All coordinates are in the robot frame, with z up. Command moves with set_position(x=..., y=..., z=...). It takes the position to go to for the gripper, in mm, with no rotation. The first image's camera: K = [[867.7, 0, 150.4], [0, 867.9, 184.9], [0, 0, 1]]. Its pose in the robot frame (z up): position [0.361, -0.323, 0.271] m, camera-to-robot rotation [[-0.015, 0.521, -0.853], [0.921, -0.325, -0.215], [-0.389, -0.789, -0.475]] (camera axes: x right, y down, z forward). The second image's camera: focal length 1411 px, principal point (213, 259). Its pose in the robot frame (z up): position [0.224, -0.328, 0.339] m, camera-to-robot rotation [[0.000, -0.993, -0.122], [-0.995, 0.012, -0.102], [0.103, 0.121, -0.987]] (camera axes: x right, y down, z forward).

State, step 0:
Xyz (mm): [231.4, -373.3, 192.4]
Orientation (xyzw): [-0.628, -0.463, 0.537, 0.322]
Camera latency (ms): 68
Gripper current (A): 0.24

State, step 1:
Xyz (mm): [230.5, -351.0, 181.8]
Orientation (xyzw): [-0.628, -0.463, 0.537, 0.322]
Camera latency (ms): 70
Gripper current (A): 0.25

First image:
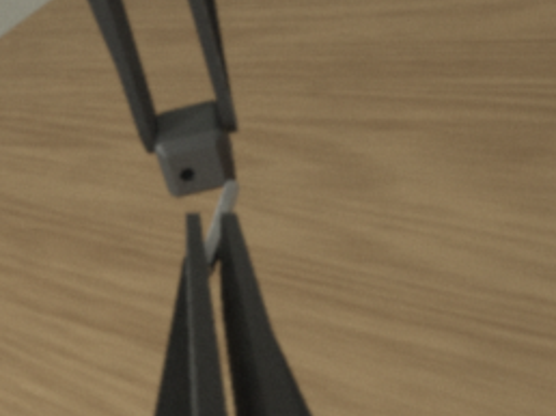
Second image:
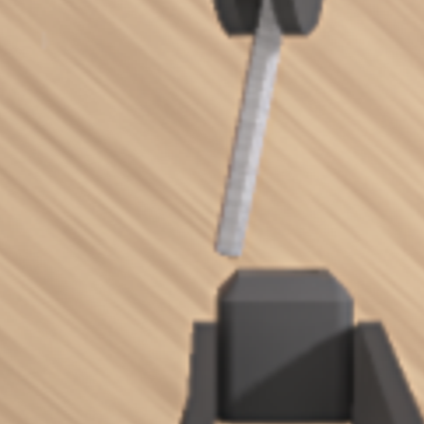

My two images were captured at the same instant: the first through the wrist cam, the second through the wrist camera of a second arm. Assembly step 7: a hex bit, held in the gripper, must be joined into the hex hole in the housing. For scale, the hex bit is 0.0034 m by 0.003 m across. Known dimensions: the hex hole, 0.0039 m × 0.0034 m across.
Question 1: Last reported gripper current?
0.25 A
